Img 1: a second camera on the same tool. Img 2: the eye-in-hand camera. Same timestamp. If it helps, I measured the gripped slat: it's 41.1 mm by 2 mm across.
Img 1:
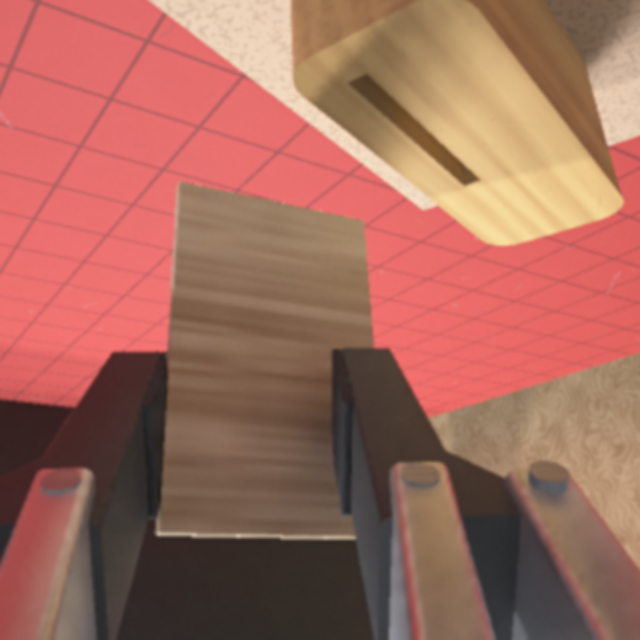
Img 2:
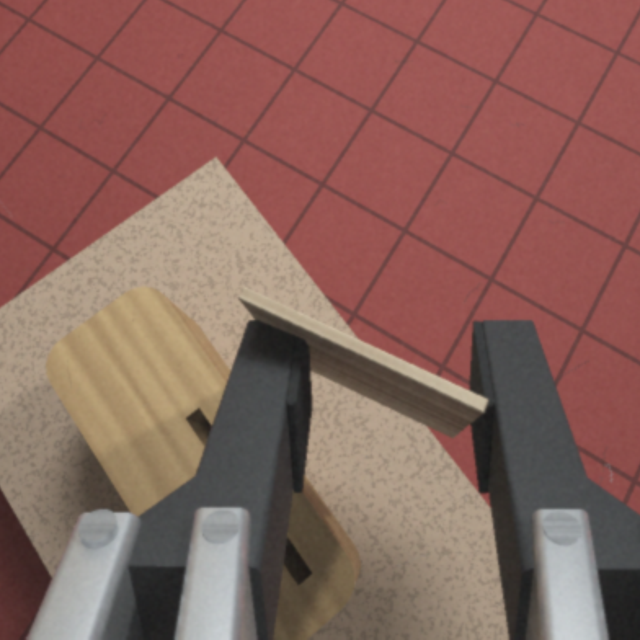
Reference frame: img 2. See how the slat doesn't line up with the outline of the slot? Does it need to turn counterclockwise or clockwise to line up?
clockwise
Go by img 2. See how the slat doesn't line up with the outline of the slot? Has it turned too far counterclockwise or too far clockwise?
counterclockwise
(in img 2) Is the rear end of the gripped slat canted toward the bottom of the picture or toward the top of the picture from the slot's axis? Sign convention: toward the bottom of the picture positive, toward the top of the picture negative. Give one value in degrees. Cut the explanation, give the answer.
0
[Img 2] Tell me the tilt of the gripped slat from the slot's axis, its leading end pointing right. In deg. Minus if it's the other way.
0
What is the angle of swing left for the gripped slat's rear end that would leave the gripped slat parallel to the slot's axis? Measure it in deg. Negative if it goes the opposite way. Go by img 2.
0
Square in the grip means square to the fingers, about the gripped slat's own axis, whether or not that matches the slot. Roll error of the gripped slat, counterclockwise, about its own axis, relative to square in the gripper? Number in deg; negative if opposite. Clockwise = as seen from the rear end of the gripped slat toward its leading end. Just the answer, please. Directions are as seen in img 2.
-25
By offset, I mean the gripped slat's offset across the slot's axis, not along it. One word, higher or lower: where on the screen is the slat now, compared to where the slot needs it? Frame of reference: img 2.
higher
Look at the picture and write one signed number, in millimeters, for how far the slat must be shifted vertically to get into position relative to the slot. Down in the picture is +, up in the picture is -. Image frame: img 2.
+20.6 mm
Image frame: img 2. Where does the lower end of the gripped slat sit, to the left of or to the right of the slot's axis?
right
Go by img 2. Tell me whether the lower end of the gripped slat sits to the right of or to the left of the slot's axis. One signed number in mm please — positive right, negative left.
+26.6
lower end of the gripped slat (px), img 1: (275, 203)
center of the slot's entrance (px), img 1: (421, 136)
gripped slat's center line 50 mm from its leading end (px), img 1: (278, 457)
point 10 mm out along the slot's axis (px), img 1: (427, 184)
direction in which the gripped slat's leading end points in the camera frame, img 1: [-0.02, -0.88, 0.48]
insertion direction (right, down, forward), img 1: [-0.02, -0.88, 0.48]
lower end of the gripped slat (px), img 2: (369, 393)
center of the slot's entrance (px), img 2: (246, 493)
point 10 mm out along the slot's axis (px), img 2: (238, 493)
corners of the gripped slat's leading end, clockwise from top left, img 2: (290, 351), (456, 429), (452, 438), (286, 359)
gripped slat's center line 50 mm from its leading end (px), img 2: (362, 360)
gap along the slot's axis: 1.9 mm
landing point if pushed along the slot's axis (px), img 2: (370, 394)
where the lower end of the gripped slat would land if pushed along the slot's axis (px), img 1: (274, 195)
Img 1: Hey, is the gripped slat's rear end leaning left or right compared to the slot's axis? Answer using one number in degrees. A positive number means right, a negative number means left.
0
